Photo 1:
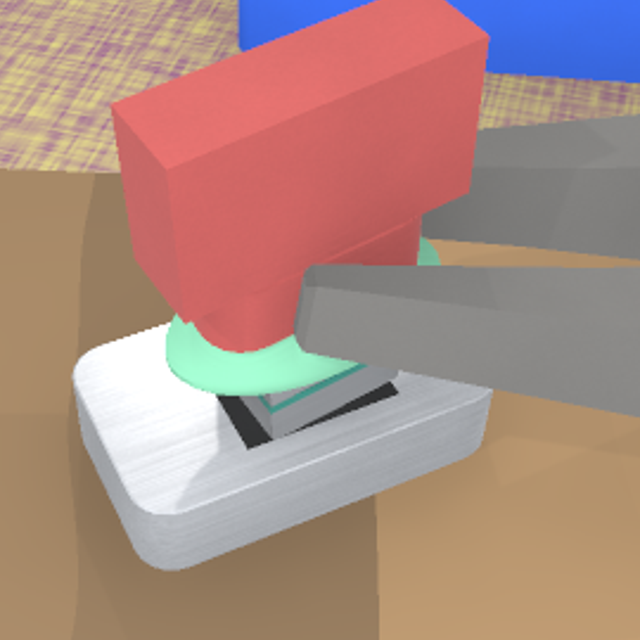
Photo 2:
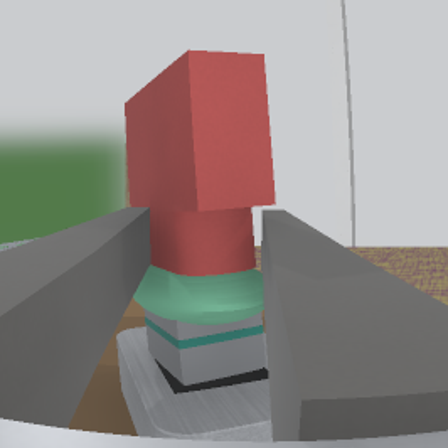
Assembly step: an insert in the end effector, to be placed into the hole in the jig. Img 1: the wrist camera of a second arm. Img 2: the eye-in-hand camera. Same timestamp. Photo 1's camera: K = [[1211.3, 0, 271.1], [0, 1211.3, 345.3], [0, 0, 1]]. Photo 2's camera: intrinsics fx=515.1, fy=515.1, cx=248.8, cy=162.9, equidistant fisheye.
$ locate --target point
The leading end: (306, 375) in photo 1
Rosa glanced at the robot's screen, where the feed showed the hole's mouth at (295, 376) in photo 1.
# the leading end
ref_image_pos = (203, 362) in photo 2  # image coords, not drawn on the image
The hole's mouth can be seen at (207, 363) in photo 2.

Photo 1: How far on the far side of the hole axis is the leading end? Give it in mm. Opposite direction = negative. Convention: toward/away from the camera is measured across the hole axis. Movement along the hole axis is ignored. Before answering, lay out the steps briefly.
Photo 1: leading end at (306, 375), hole at (295, 376)
Photo 2: leading end at (203, 362), hole at (207, 363)
Let g be the gap along the axis, d the offset away from photo 1's camera, and s the offset to the right in photo 1
s ≈ 2.1 mm
In photo 1 it looks 0.3 mm out along the axis: 0.67 g + 0.75 d = 0.3
In photo 2 it looks 0.3 mm out along the axis: 0.93 g - 0.08 d - 0.35 s = 0.3
Solving: g = 1.1 mm, d = -0.6 mm
Answer: -0.6

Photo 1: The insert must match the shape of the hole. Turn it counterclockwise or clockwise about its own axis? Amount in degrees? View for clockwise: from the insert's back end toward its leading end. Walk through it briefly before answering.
Across its leading end, its midline runs from (246, 404) to (363, 346)
Matched to the hole, that would run from (243, 399) to (367, 351)
So it's rolled about 6° counterclockwise
Answer: Clockwise, 6 degrees

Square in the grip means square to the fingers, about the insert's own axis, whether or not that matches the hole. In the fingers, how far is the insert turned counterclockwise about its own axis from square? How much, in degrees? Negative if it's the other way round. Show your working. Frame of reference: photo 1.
Across its leading end, its midline runs from (246, 404) to (363, 346)
Square in the fingers, that would run from (237, 381) to (375, 369)
So it's rolled about 26° counterclockwise
Answer: +26

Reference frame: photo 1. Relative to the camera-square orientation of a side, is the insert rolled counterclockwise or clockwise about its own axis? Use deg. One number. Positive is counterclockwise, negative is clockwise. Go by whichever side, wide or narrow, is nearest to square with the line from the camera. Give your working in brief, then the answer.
Across its leading end, its midline runs from (246, 404) to (363, 346)
Square to the camera, that would run from (237, 375) to (375, 374)
So it's rolled about 32° counterclockwise
Answer: +32

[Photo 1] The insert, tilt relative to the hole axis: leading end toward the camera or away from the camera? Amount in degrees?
Away, 3 degrees

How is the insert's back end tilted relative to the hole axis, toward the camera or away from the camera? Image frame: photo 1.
Toward

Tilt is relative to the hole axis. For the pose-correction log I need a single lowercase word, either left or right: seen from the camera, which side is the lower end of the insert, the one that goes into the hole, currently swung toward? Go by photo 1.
right

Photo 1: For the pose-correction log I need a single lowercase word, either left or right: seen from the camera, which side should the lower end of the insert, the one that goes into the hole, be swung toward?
left
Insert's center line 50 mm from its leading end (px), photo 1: (305, 188)
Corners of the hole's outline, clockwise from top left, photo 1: (194, 359), (338, 310), (399, 393), (247, 449)
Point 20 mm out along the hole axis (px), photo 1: (298, 306)
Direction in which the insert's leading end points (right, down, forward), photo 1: [0.03, 0.65, 0.76]
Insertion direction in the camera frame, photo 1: [-0.01, 0.68, 0.73]
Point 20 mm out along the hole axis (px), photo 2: (203, 293)
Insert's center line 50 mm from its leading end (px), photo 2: (187, 175)
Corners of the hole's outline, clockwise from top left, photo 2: (149, 350), (232, 339), (276, 377), (174, 394)
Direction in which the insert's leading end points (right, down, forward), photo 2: [0.07, 1.00, -0.06]
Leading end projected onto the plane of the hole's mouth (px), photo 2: (203, 366)
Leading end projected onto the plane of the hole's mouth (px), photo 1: (306, 378)
